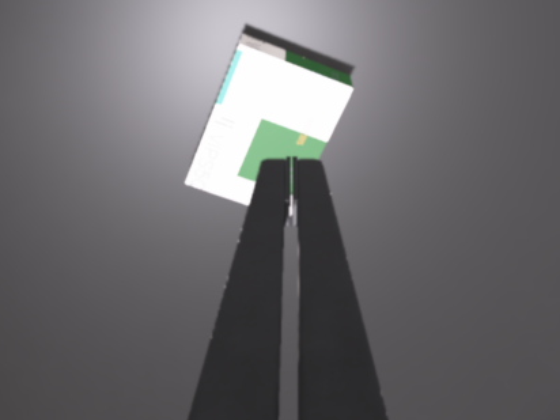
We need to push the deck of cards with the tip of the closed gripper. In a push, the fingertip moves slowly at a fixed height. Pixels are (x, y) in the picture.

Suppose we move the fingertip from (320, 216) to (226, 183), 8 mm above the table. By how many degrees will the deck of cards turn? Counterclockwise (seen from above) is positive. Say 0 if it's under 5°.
-37

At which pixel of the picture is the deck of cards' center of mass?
(266, 130)
